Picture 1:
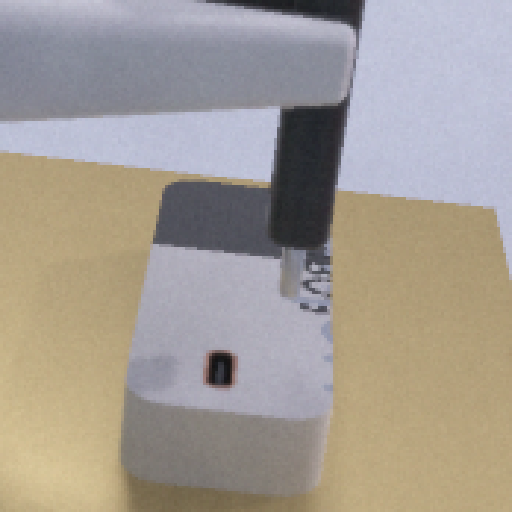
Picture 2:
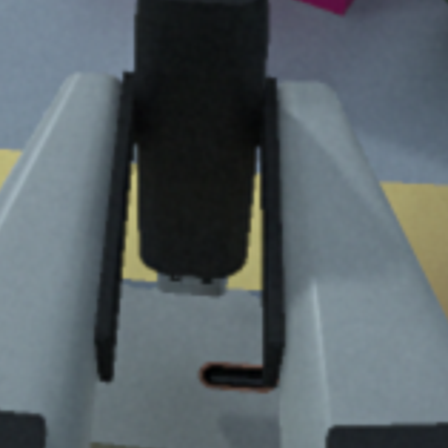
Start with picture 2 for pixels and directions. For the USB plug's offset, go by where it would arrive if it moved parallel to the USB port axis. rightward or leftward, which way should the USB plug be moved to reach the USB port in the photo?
rightward
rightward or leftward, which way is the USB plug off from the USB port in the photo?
leftward
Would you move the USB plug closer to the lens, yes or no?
Yes
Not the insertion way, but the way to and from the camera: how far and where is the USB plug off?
6.9 mm too far from the camera
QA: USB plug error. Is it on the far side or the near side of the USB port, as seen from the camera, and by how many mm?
Far side, 6.9 mm
